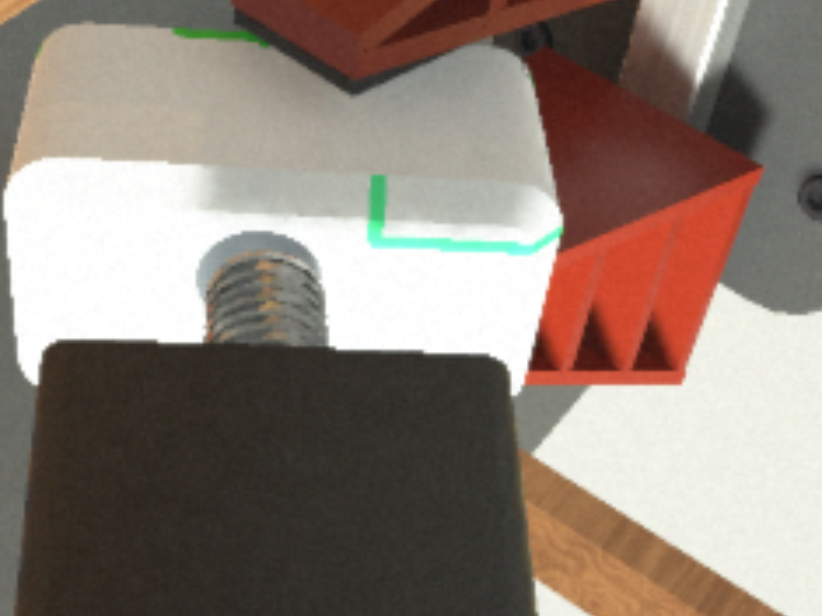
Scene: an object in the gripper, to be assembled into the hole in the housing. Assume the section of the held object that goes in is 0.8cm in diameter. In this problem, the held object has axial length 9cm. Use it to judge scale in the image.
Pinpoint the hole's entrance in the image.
[259, 284]

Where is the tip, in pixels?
[265, 295]

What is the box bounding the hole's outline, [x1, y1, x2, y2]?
[195, 234, 323, 332]

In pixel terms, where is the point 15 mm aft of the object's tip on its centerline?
[266, 465]

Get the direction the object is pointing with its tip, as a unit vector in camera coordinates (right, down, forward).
[-0.01, -0.70, 0.71]

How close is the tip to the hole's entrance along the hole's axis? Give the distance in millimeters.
9.4 mm

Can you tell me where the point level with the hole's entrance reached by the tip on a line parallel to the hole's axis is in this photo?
[267, 206]

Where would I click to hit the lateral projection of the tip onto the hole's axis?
[257, 374]

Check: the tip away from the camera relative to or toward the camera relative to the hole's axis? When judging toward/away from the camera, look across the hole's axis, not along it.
toward

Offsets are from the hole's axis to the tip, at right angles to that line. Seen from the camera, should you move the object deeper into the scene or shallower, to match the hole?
Deeper
